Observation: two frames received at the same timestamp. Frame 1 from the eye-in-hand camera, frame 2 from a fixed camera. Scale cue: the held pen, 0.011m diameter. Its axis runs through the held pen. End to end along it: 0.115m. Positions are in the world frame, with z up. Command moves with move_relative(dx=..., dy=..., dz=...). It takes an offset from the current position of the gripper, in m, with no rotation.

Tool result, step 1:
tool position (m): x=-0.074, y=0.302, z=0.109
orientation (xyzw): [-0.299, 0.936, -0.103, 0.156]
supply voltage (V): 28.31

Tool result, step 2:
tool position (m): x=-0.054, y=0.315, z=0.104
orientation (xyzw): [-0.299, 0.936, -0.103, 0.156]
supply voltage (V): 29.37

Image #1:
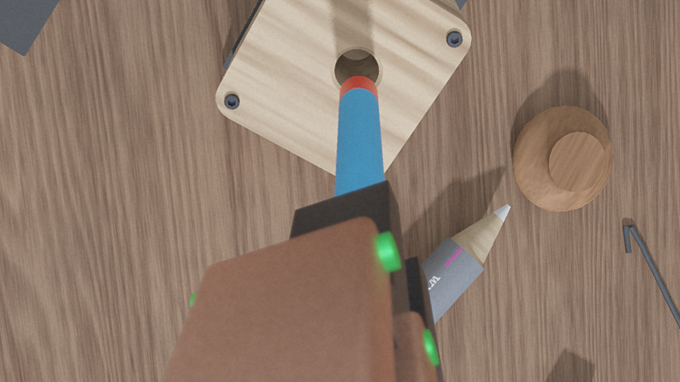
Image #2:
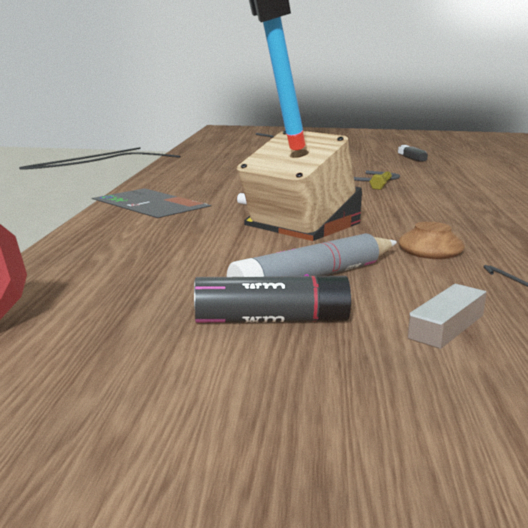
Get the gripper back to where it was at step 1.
move_relative(dx=-0.020, dy=-0.013, dz=0.005)
